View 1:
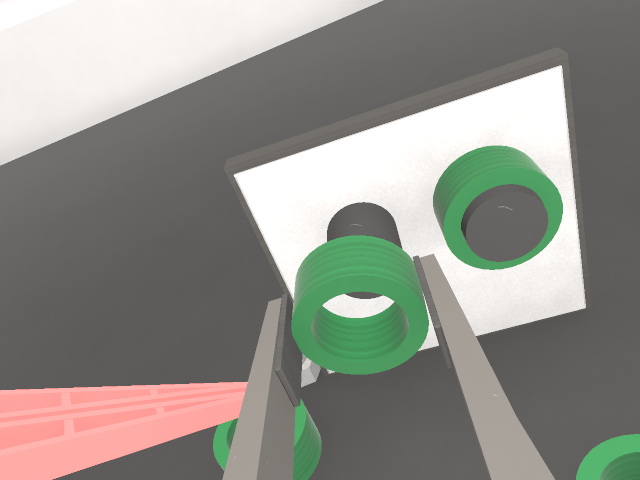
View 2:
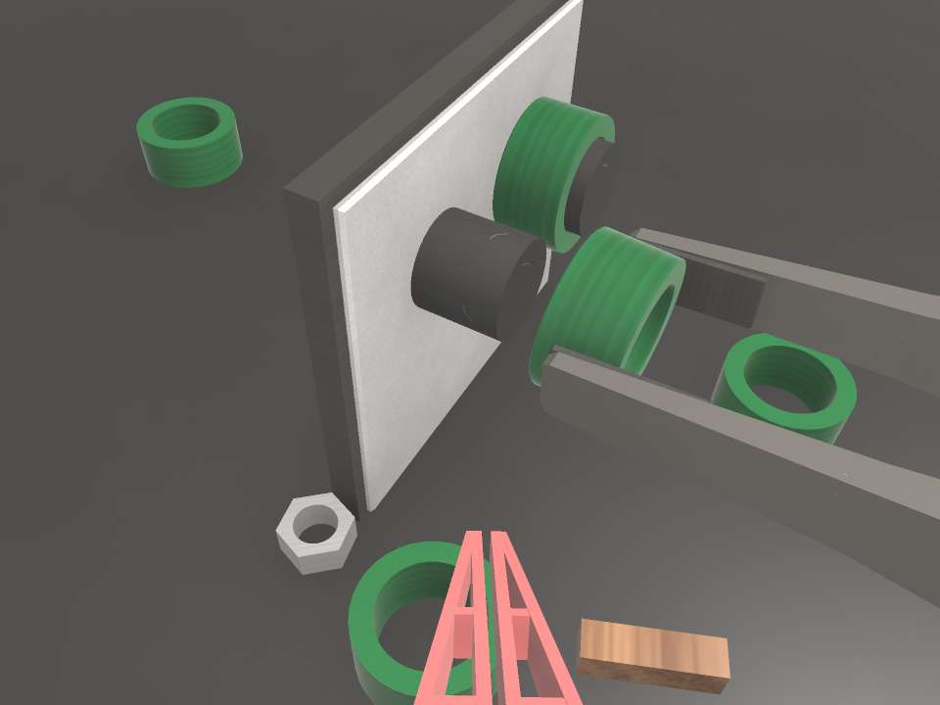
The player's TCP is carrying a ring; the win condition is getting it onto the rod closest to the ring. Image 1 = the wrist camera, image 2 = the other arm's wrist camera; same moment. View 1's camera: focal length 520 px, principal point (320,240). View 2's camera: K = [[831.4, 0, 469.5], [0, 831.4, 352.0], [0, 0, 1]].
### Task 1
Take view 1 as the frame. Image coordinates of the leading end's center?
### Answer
(357,285)
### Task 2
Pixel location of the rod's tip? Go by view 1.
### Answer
(367,268)
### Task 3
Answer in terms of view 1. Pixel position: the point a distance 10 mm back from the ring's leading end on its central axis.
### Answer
(358,310)
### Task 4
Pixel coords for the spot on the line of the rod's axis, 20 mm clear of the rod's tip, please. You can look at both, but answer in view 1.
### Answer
(373,311)
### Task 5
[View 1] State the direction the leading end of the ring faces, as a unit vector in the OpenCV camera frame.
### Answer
[0.02, -0.57, 0.82]
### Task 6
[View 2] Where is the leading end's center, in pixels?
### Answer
(570,306)
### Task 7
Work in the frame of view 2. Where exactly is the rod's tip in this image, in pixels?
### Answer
(522,290)
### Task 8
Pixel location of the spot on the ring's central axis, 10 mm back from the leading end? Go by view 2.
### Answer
(615,327)
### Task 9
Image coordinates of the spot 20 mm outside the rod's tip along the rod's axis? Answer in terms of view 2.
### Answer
(610,325)
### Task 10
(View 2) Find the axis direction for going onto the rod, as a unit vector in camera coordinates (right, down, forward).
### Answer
[-0.87, -0.37, 0.32]
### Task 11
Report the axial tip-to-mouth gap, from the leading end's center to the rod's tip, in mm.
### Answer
12.1
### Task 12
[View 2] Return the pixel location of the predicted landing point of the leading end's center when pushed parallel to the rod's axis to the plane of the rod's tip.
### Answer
(517,285)
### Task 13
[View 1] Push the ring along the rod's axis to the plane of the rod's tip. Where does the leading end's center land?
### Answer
(354,261)
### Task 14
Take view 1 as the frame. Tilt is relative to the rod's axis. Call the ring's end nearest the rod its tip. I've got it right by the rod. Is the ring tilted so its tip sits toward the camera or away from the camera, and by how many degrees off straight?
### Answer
Tip toward the camera, 3°
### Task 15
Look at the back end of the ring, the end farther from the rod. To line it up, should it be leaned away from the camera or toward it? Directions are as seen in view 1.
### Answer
Toward it
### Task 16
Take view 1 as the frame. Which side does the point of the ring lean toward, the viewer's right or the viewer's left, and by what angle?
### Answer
The viewer's right, 2°
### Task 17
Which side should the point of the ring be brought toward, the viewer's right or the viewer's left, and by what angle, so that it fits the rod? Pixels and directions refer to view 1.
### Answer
The viewer's left, 2°
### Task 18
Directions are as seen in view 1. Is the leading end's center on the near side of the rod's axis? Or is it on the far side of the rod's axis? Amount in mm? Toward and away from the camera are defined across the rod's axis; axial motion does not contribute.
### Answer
3.2 mm to the near side
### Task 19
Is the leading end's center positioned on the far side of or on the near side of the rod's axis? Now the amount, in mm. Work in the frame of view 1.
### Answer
3.2 mm to the near side
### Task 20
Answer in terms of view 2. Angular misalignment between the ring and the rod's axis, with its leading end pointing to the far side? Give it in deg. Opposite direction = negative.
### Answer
0
